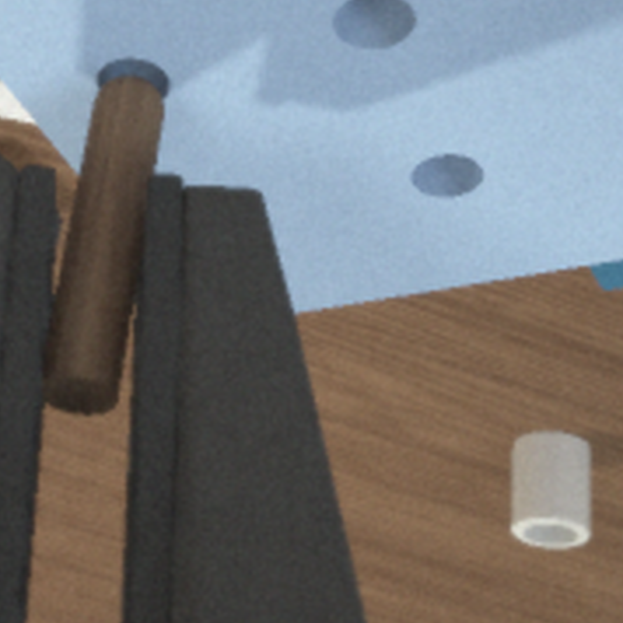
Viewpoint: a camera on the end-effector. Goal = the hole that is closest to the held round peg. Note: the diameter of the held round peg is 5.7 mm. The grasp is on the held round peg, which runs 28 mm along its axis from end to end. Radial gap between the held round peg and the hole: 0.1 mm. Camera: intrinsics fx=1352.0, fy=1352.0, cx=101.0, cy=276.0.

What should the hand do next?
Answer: Tilt the held round peg's rear end 2.4° to the right, pivoting on its tip. Then push it straight in.
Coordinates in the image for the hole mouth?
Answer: (133, 83)
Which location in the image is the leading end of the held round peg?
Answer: (133, 84)
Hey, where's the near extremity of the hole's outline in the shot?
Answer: (136, 58)
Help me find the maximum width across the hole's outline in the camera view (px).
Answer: 74
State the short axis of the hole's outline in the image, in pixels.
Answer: 49
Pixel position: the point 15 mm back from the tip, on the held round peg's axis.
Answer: (105, 237)
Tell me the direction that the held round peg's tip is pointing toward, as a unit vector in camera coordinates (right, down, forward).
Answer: [0.15, -0.83, 0.53]
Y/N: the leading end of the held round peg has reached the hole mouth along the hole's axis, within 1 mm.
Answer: Yes
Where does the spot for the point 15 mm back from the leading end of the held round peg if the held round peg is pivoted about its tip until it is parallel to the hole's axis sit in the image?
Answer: (114, 238)
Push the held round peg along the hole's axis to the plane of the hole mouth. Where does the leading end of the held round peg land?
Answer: (133, 82)
